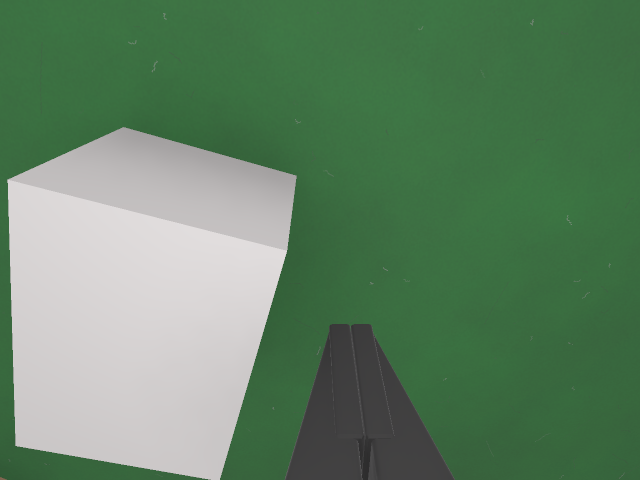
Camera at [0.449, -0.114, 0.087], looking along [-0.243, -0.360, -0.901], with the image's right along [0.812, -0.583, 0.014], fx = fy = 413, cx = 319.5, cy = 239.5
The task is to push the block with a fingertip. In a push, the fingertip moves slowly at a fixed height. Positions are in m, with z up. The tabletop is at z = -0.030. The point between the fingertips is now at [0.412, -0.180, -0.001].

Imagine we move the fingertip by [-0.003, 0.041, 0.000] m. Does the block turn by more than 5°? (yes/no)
yes

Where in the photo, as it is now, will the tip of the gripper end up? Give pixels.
[239, 247]

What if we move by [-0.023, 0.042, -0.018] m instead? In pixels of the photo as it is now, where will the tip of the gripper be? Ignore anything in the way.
[195, 253]

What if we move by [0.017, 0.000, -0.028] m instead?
[386, 267]

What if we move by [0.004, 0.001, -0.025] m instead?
[351, 292]
